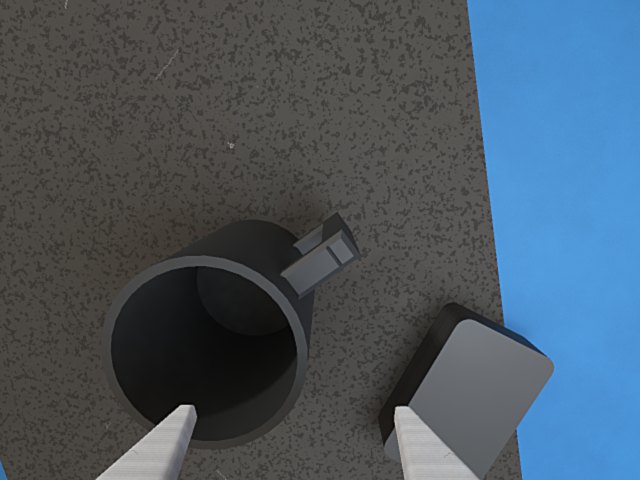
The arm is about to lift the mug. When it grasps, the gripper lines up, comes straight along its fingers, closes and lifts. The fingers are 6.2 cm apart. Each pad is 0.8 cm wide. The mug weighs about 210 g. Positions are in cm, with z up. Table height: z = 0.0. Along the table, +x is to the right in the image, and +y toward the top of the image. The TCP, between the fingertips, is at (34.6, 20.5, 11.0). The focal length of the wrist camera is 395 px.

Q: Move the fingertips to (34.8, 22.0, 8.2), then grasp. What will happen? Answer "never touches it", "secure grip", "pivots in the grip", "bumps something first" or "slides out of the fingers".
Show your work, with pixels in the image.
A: Open fingertips: (223, 329) and (389, 330)
Their height above the table: 8.2 cm
Way in: clear.
The fingers overlap it by 1.6 cm from their tips.
Width at the pads: 0.4 cm
Once gripped, the pads press on it head-on.
Weight: about 210 g
Center of mass: (248, 297)
The pads can hold that.
Answer: secure grip

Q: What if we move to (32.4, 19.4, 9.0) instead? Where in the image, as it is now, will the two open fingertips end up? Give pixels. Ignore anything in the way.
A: (155, 404) and (323, 405)

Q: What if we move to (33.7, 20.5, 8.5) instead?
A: (193, 370) and (359, 371)

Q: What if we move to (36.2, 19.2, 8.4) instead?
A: (261, 401) and (425, 402)

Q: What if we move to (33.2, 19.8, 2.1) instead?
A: (224, 323) and (339, 323)

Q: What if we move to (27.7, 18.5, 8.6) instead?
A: (42, 419) and (202, 420)

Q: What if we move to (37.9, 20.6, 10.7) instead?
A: (302, 402) and (498, 403)

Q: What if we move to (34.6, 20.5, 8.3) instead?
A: (218, 369) and (382, 370)

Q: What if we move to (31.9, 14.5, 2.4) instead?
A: (203, 416) and (315, 416)
